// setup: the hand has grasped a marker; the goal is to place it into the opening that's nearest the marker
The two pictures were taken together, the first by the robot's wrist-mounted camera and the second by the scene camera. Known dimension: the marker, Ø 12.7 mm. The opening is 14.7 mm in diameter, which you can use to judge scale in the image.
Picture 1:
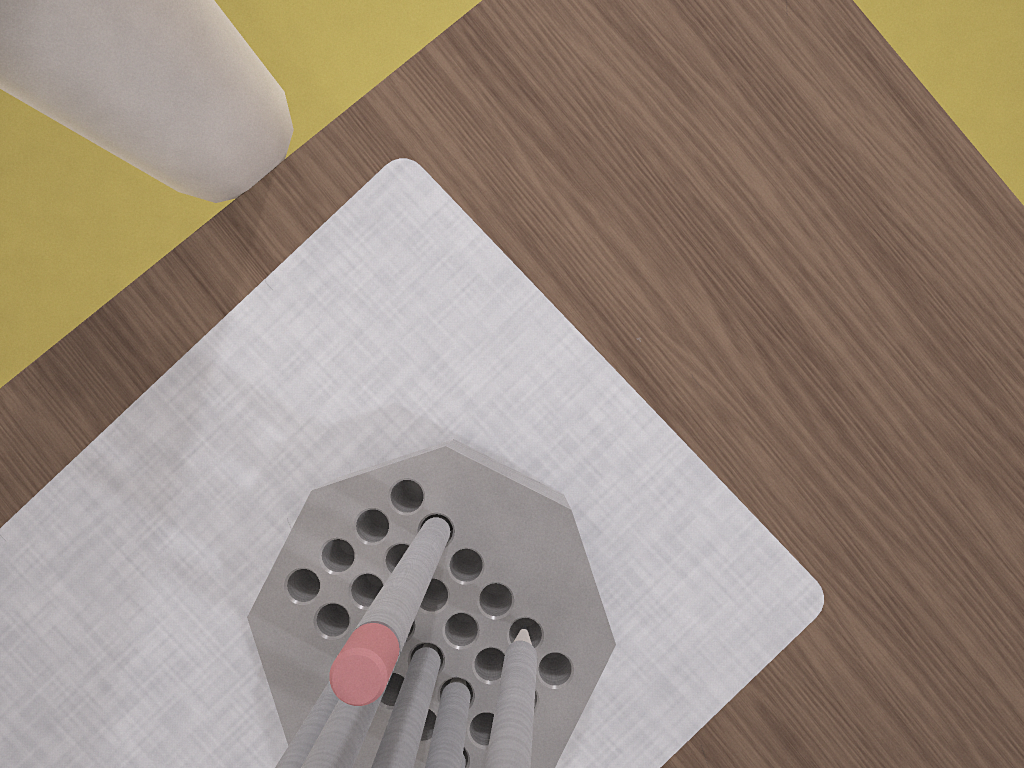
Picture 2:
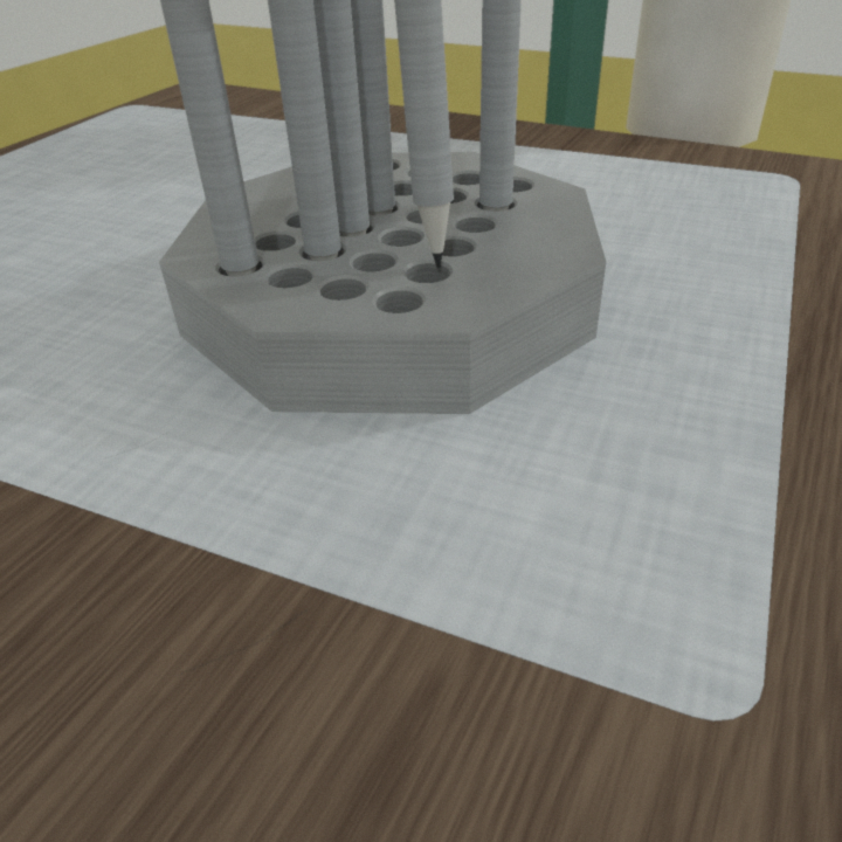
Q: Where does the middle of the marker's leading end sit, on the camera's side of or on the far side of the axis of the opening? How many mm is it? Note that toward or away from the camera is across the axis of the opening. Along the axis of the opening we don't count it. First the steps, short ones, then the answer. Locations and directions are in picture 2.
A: Picture 2: leading end at [438, 267], opening at [427, 271]
Picture 1: leading end at [524, 626], opening at [525, 635]
Let g be the gap along the axis, d the offset away from picture 2's camera, and s the offset to the right in picture 2
s ≈ 3.6 mm
In picture 2 it looks 1.0 mm out along the axis: 0.89 g + 0.46 d = 1.0
In picture 1 it looks -0.1 mm across the axis (right is positive): -0.9 d + 0.44 s = -0.1
Solving: g = 0.2 mm, d = 1.9 mm
So: 1.9 mm to the far side
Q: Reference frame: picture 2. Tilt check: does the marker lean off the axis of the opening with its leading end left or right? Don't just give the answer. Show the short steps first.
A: Leading end at [438, 267]
50 mm back along its center line: [426, 106]
If it were straight, that would be at [434, 109]
The difference has a component of 8.7 px left
At about 3.46 px/mm, that's 8.7 / 3.46 = 2.5 mm
Its tail end leans asin(2.5 / 50) = 3° that way, so its leading end points right
So: Right
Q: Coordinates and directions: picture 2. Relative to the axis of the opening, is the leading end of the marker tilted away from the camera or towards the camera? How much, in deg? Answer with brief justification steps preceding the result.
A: Leading end at [438, 267]
50 mm back along its center line: [426, 106]
If it were straight, that would be at [434, 109]
The difference has a component of 3.9 px away from the camera
At about 1.02 px/mm, that's 3.9 / 1.02 = 3.8 mm
Its tail end leans asin(3.8 / 50) = 4° that way, so its leading end points towards the camera
So: 4° towards
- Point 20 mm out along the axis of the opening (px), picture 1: [526, 662]
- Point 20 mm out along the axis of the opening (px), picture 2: [425, 212]
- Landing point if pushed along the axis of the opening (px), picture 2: [438, 268]
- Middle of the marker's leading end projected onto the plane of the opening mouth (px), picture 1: [524, 626]
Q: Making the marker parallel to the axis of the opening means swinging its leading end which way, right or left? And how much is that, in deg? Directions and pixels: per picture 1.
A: 5° left
